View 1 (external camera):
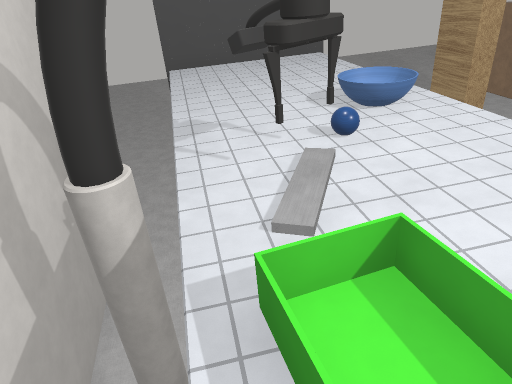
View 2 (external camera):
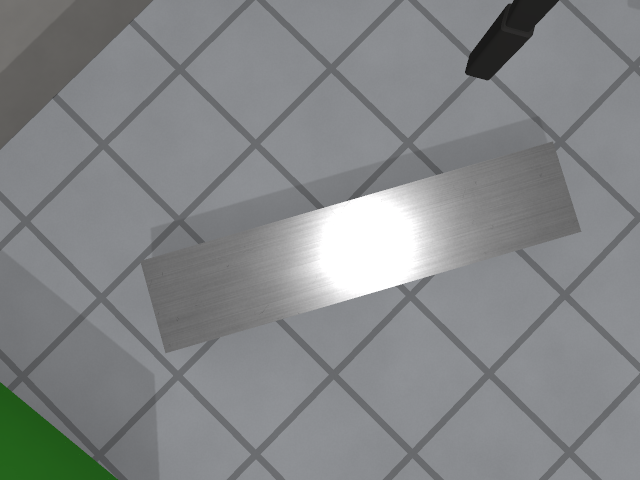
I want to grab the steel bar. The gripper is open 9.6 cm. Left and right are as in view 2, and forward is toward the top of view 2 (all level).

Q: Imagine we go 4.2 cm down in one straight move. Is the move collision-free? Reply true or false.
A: true
